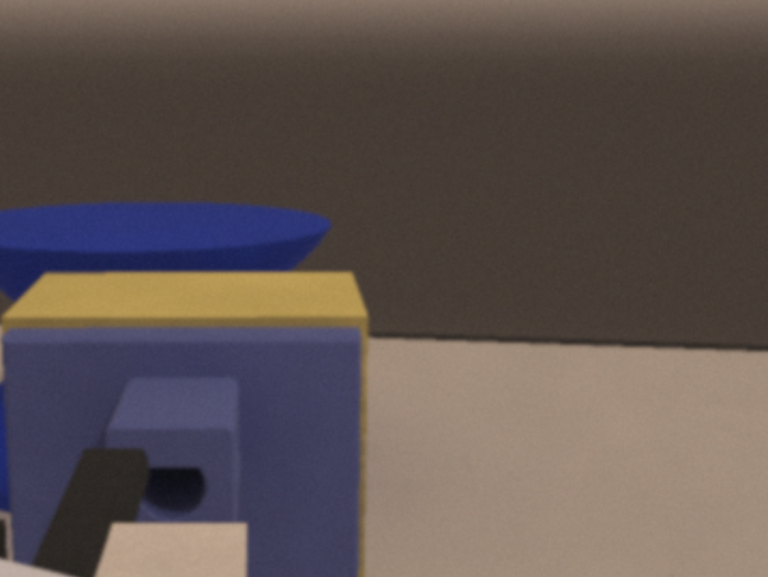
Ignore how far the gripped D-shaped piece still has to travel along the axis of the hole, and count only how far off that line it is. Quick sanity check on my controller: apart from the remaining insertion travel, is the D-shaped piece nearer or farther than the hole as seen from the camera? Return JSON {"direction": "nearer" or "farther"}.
{"direction": "nearer"}

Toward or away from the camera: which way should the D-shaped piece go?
Away from the camera

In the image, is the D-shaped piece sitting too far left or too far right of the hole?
Left

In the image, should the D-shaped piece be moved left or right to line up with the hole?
Right
